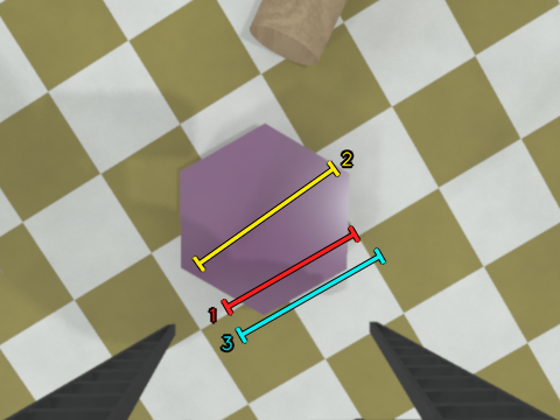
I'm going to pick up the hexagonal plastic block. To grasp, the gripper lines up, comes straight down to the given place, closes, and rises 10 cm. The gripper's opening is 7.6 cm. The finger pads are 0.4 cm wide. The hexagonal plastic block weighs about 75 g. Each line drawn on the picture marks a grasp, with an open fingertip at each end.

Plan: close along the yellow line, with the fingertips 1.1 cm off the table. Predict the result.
A finger hits the hexagonal plastic block on the way in.
